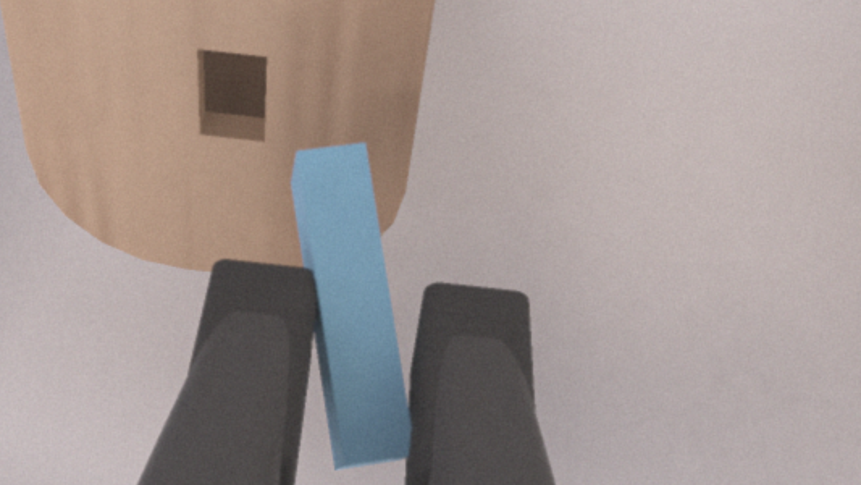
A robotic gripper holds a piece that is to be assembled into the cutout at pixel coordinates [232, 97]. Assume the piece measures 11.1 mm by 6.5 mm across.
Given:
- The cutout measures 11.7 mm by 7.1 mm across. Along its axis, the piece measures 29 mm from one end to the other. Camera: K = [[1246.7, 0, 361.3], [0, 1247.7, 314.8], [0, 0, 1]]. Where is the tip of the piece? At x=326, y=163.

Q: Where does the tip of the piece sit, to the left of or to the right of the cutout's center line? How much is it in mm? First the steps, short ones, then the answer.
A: Tip at x=326, y=163, cutout at x=232, y=97
Gap along the axis ≈ 11.0 mm
Pushed straight in, it lands at x=336, y=88
Its miss has a component of 101.3 px to the right
Scale that way ≈ 9.72 px/mm
Offset = 101.3 / 9.72 = 10.4 mm
=> 10.4 mm right
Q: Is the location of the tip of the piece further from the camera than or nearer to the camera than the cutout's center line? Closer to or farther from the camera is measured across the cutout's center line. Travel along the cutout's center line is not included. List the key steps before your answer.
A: Tip at x=326, y=163, cutout at x=232, y=97
Gap along the axis ≈ 11.0 mm
Pushed straight in, it lands at x=336, y=88
Its miss has a component of 27.1 px nearer to the camera
Scale that way ≈ 7.35 px/mm
Offset = 27.1 / 7.35 = 3.7 mm
=> Nearer
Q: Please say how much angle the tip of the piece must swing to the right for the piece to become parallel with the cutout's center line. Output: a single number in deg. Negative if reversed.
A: 18
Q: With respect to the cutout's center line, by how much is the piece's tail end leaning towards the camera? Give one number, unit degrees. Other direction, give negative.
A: -29
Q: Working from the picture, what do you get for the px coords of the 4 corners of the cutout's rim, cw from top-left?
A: x=197, y=48, x=267, y=56, x=264, y=142, x=199, y=134
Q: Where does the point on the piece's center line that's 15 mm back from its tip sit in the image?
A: x=350, y=314
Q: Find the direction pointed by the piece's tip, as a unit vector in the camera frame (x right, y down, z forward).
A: [-0.15, -0.98, 0.14]
